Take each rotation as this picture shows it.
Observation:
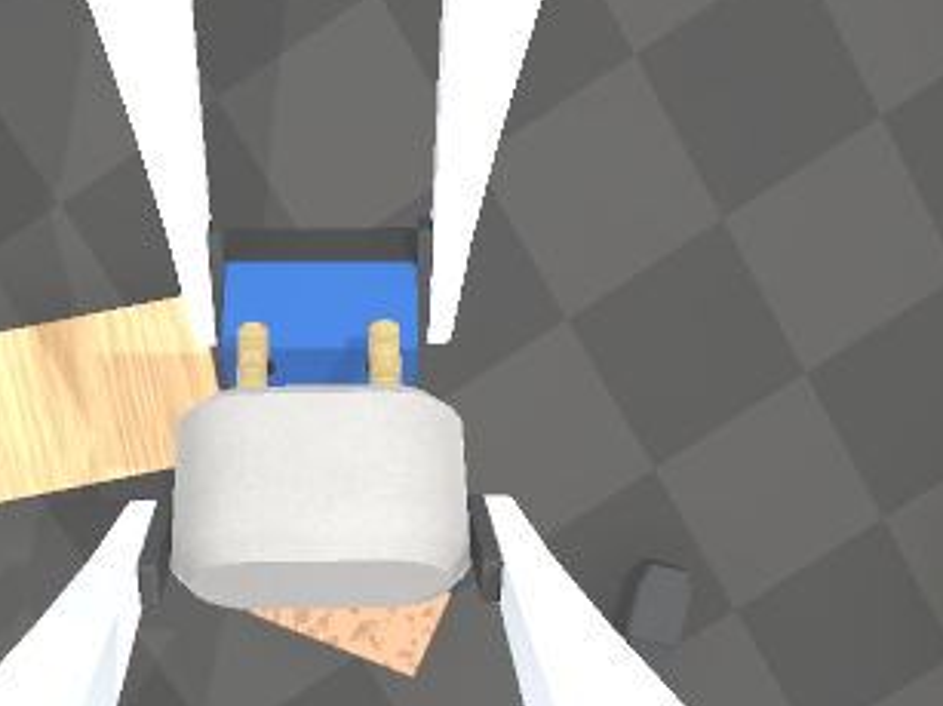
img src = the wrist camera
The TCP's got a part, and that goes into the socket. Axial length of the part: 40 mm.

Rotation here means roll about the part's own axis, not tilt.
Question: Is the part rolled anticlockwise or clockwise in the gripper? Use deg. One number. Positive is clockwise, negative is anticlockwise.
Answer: 0
